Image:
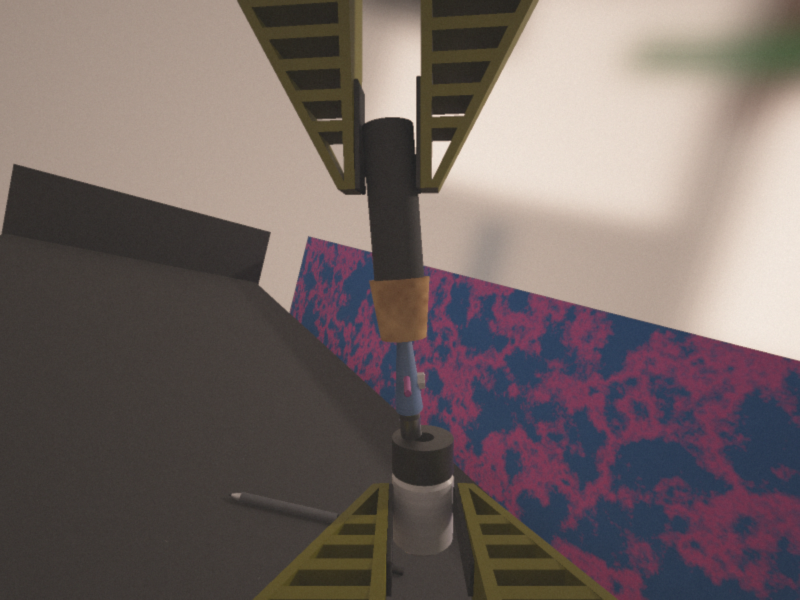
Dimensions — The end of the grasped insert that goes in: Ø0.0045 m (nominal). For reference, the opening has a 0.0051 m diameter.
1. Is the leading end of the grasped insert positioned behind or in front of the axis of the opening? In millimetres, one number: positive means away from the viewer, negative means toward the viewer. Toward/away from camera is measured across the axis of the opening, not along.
-1
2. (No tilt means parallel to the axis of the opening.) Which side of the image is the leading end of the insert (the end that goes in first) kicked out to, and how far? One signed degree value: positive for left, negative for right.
-4.3°
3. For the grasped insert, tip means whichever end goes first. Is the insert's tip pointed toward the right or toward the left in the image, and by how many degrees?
Toward the right, 4.3°
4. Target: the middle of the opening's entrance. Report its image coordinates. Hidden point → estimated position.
[422, 436]
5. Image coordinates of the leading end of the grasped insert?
[411, 435]
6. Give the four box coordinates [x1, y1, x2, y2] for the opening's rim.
[411, 432, 434, 441]
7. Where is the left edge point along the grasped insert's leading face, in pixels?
[401, 436]
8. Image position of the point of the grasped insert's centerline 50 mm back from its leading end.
[393, 205]
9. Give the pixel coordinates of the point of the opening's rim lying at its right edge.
[434, 437]
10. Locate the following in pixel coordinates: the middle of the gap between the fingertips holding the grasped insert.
[389, 191]
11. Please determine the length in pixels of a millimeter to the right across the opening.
4.5
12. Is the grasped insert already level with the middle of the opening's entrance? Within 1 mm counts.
Yes
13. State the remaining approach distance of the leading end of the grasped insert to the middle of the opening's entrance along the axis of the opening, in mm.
0 mm
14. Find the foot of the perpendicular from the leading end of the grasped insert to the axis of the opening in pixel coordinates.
[422, 434]
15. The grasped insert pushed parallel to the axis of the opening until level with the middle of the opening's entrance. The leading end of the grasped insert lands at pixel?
[411, 438]
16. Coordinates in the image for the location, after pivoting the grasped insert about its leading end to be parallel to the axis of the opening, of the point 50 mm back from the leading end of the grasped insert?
[411, 205]
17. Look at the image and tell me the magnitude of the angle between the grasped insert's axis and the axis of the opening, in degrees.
4.5 degrees
